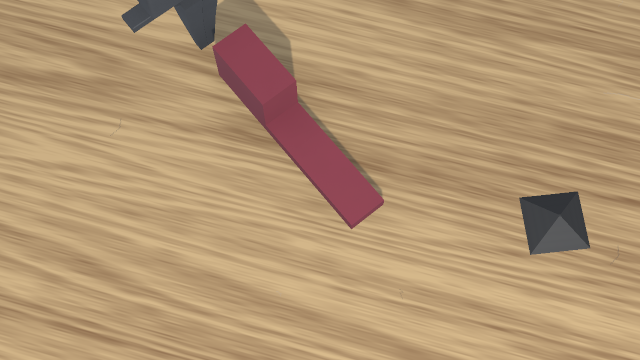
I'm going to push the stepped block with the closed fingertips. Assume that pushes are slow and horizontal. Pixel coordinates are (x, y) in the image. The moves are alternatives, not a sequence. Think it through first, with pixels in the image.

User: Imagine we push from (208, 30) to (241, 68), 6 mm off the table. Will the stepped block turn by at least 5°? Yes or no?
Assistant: Center of mass: (274, 100)
The line of the push goes through the center of mass.
That leaves almost no lever to turn it.
Answer: No

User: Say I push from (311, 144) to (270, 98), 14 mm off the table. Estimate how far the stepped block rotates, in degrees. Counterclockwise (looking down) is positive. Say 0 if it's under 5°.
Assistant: Center of mass: (274, 100)
The line of the push goes through the center of mass.
That leaves almost no lever to turn it.
Answer: 0

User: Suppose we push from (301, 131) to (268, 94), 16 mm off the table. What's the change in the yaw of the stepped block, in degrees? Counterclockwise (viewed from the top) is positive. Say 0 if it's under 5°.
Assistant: Center of mass: (274, 100)
The line of the push goes through the center of mass.
That leaves almost no lever to turn it.
Answer: 0
